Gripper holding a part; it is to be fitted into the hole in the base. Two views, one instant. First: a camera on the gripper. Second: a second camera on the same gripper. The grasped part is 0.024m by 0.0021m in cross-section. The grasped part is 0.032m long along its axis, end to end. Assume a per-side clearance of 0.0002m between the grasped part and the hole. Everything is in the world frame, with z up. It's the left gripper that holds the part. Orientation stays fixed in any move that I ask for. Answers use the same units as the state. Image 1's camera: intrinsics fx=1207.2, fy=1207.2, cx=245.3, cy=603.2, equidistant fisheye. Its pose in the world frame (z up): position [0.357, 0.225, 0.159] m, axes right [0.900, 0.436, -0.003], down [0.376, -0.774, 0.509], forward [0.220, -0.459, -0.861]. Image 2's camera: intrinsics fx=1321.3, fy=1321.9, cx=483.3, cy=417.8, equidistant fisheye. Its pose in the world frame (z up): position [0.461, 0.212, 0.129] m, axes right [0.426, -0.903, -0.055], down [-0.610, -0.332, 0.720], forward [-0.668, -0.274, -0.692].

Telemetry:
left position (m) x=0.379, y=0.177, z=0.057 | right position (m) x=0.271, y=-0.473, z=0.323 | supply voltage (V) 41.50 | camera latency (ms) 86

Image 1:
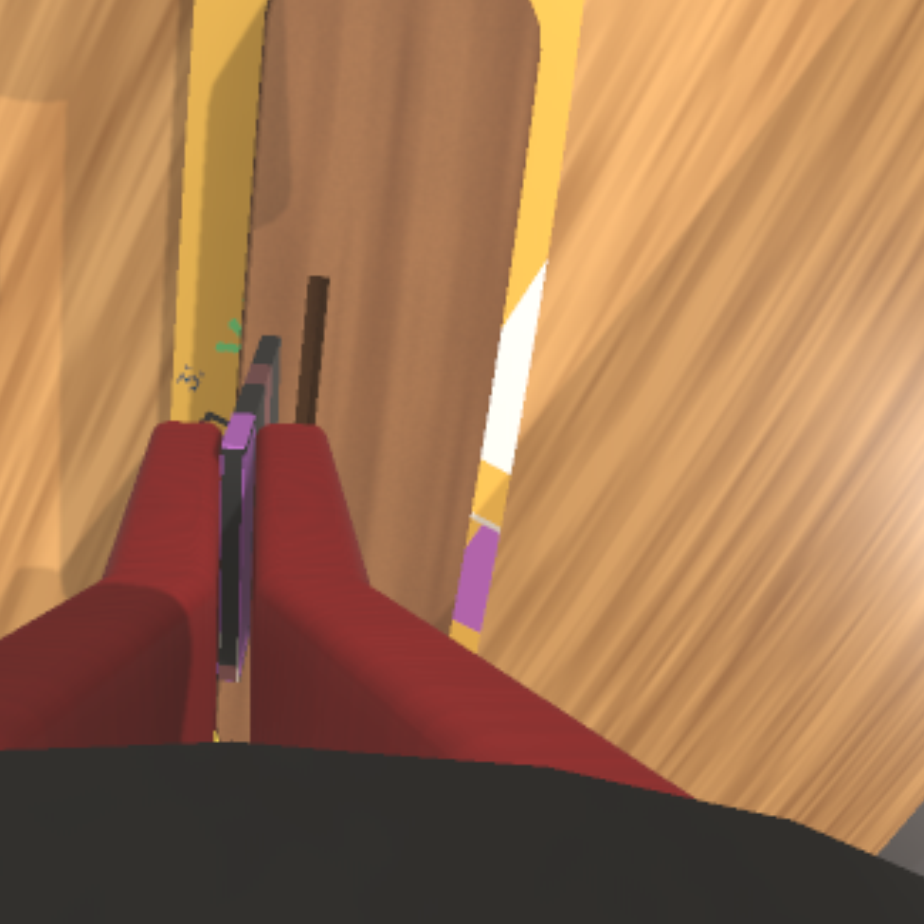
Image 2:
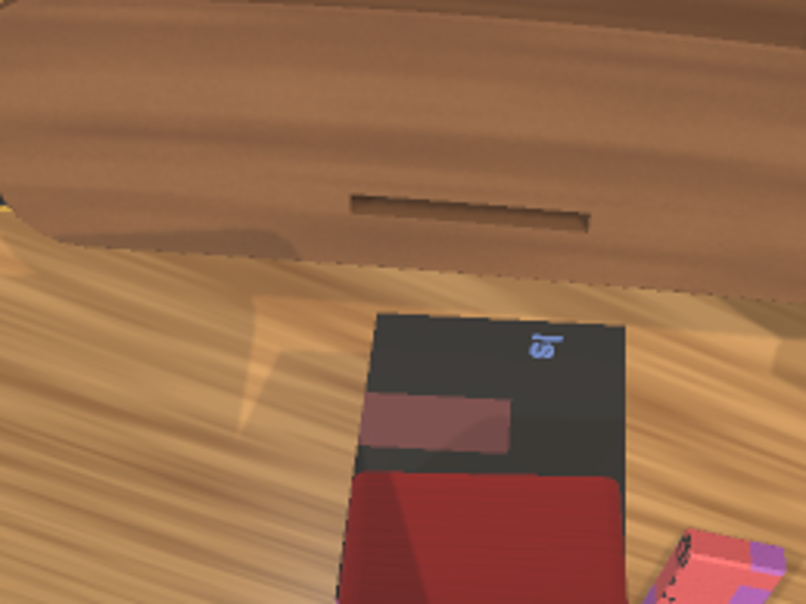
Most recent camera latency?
86 ms
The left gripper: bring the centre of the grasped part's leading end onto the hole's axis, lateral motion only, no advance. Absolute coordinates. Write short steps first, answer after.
Now at x=0.379, y=0.177, z=0.057
Move by x=0.003, y=0.005, z=0.000
x: 0.379 + 0.003 = 0.382
y: 0.177 + 0.005 = 0.182
z: 0.057 + 0.000 = 0.057
Answer: x=0.382, y=0.182, z=0.057
